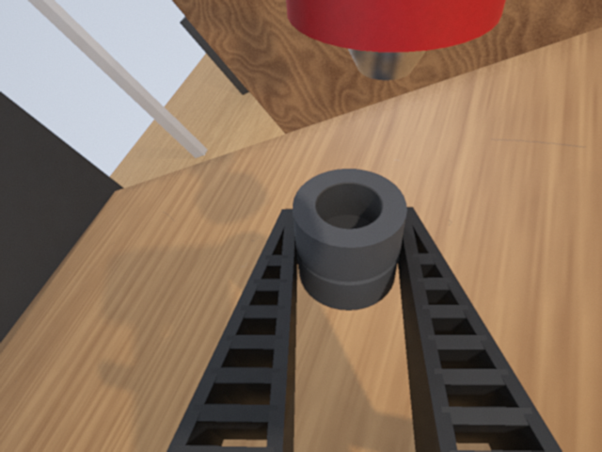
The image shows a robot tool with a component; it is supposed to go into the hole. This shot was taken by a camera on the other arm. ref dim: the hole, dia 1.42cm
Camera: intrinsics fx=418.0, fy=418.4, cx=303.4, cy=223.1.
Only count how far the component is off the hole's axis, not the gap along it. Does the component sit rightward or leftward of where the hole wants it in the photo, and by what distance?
Rightward, 5.3 mm
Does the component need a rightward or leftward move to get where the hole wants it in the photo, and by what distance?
Leftward, 5.3 mm
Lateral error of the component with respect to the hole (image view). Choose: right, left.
Right
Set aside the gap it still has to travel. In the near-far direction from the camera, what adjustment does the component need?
Move it nearer the camera.
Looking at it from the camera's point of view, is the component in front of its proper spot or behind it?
behind
